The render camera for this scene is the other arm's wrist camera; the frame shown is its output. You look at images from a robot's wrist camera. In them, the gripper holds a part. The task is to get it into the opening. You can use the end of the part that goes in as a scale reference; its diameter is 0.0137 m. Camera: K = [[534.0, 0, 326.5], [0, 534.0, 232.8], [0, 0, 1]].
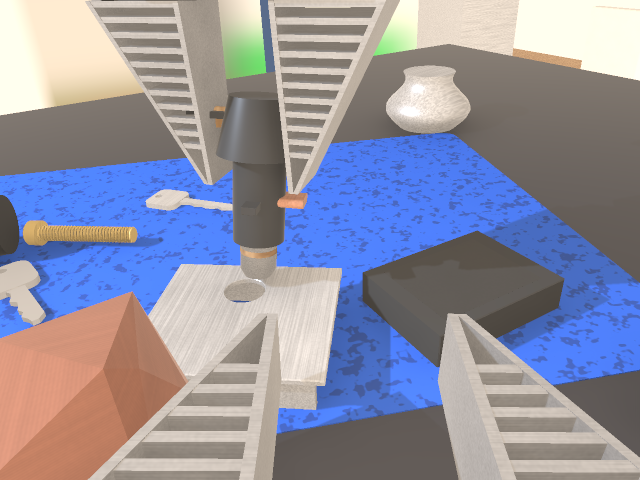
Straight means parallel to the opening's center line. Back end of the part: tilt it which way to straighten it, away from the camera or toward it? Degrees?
Toward the camera, 6.6°
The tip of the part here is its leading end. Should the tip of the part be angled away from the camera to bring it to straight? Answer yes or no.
yes
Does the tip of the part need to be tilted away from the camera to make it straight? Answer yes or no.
yes
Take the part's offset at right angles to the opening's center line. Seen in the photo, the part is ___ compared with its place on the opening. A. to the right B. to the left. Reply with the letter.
A
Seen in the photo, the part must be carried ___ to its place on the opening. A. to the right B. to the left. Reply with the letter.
B
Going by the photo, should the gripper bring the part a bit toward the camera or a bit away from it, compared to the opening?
A bit toward the camera, 4.0 mm.
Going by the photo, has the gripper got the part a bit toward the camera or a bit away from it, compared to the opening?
A bit away from the camera, 4.0 mm.
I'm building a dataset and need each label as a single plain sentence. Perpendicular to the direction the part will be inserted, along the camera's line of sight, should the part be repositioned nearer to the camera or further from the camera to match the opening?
It should be repositioned nearer to the camera.
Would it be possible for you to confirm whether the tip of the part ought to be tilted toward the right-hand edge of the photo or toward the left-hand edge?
It ought to be tilted toward the right-hand edge.
